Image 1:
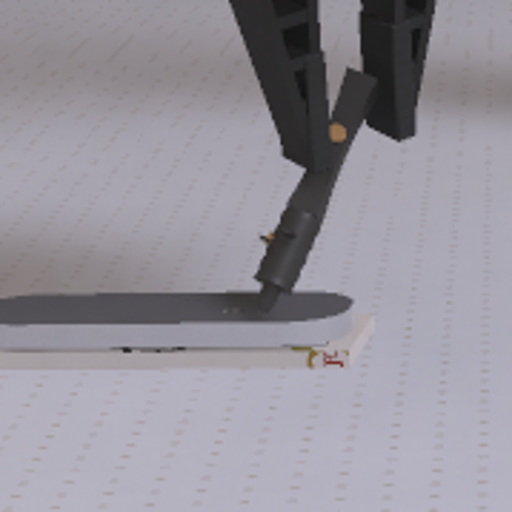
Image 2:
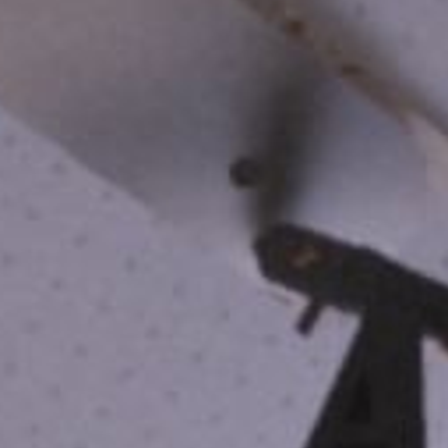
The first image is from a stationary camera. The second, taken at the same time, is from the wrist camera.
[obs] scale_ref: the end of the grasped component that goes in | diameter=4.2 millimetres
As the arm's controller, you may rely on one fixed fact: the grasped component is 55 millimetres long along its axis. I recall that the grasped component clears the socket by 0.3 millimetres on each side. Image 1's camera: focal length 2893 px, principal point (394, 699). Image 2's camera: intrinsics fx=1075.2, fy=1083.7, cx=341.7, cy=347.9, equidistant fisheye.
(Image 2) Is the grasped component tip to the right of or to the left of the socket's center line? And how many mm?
right, 0.3 mm
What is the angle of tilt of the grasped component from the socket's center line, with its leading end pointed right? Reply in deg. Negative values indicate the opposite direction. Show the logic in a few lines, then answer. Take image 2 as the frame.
Leading end at (258, 244)
30 mm back along its center line: (406, 300)
If it were straight, that would be at (273, 344)
The difference has a component of 140.6 px right
At about 8.37 px/mm, that's 140.6 / 8.37 = 16.8 mm
Its tail end leans asin(16.8 / 30) = 34° that way, so its leading end points left
=> -34
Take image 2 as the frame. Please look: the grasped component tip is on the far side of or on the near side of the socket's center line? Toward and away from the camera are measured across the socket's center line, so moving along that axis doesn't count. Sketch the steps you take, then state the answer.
Image 2: leading end at (258, 244), socket at (245, 172)
Image 1: leading end at (262, 310), socket at (233, 310)
Let g be the gap along the axis, d the offset away from image 2's camera, and s the offset to the right in image 2
s ≈ 0.3 mm
In image 2 it looks 10.3 mm out along the axis: 0.33 g + 0.94 d = 10.3
In image 1 it looks -0.3 mm out along the axis: 0.98 g - 0.18 d + 0.12 s = -0.3
Solving: g = 1.6 mm, d = 10.4 mm
=> far side
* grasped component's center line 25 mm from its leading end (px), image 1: (308, 204)
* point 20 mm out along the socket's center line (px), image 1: (227, 218)
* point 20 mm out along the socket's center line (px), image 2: (253, 226)
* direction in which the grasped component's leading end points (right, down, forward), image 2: [-0.66, -0.29, 0.69]
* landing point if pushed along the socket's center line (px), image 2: (257, 240)
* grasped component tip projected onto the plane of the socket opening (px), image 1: (262, 317)
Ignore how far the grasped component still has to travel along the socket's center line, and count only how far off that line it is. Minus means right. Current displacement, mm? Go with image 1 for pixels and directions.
-6.1 mm
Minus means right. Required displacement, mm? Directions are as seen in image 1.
6.1 mm
